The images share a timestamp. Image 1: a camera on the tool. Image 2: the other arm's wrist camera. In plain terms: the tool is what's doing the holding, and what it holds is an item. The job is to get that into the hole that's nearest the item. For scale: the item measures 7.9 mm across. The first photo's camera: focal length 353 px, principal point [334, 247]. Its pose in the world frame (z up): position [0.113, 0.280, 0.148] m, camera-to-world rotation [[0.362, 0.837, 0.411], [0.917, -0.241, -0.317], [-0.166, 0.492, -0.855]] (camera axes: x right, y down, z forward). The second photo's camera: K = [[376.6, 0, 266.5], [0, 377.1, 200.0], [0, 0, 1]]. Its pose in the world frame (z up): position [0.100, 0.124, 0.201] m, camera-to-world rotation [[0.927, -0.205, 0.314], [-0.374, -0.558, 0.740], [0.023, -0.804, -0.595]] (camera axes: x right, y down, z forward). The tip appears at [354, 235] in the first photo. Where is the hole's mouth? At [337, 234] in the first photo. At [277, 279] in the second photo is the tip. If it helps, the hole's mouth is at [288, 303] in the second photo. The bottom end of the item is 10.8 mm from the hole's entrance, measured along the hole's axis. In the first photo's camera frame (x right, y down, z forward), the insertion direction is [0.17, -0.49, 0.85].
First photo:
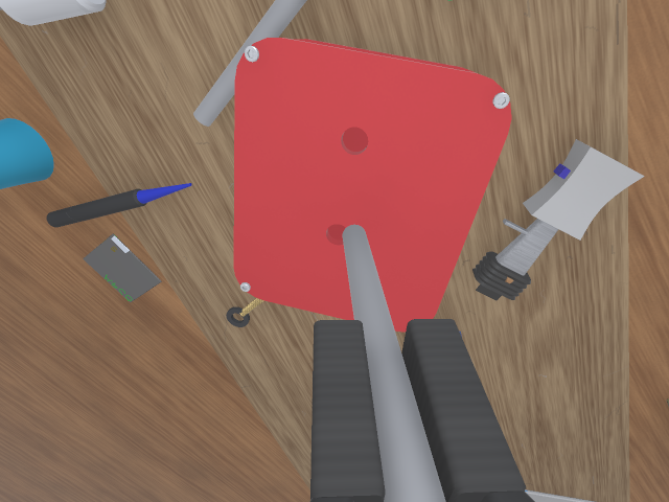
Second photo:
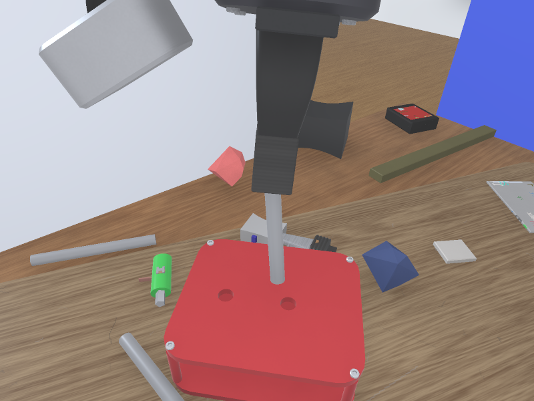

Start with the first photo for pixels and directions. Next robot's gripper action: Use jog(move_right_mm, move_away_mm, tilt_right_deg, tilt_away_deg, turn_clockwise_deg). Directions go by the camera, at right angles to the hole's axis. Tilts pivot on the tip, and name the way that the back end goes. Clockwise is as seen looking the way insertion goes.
jog(-5.6, 7.6, -10, 7, 0)
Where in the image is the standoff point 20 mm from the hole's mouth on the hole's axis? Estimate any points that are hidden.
[327, 263]
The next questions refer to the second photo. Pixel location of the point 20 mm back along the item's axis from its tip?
[275, 248]
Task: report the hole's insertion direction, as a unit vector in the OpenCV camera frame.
[-0.02, 0.80, 0.59]
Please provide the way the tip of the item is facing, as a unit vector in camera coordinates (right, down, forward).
[0.06, 0.91, 0.42]
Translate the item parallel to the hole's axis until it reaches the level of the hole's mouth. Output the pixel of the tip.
[276, 292]
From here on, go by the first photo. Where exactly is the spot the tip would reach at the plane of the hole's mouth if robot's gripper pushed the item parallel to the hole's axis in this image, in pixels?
[357, 221]
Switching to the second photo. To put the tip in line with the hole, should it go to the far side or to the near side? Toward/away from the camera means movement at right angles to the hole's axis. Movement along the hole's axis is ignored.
Near side
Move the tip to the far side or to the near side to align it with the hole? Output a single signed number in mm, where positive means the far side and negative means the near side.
-6.7
